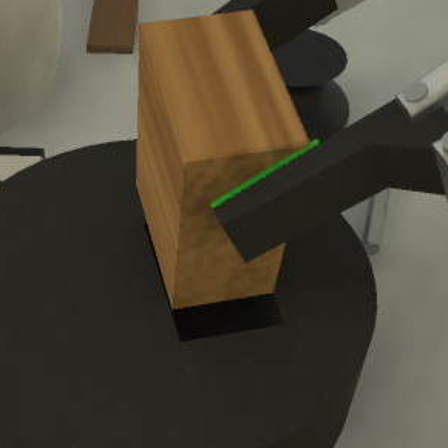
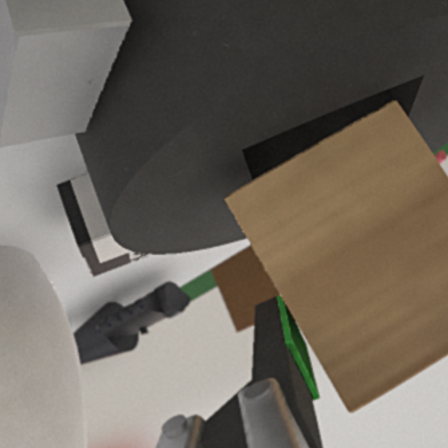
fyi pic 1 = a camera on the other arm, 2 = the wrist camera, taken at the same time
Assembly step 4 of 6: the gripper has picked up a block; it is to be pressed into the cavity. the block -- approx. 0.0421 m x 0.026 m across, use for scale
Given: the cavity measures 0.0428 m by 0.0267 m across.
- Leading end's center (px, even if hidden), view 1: (201, 237)
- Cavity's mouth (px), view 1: (211, 272)
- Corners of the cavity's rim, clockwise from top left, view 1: (143, 224), (238, 210), (285, 324), (180, 342)
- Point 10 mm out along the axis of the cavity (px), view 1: (213, 243)
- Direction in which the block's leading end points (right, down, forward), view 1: [-0.03, 0.49, 0.87]
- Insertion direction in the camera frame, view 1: [0.00, 0.59, 0.81]
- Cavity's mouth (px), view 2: (333, 133)
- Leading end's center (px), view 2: (311, 165)
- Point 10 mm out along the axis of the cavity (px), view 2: (352, 170)
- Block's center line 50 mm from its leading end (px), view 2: (428, 357)
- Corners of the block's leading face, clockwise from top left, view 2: (226, 196), (392, 101), (381, 141), (240, 222)
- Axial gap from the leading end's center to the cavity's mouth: 5 mm
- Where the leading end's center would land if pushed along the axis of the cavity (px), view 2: (302, 147)
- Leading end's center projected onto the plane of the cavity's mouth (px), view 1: (201, 251)
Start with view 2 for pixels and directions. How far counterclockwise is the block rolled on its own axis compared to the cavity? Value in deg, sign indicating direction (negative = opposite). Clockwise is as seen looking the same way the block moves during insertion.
0
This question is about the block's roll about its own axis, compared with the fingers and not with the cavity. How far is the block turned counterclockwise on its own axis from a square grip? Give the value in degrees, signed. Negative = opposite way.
-4
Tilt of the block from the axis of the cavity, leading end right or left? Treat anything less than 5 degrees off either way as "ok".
Left
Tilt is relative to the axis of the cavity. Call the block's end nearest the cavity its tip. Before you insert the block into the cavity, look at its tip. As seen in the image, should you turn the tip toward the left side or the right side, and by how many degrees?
The right side, 7 degrees
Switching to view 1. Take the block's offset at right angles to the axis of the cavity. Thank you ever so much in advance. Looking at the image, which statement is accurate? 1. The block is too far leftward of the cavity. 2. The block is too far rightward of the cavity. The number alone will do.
1
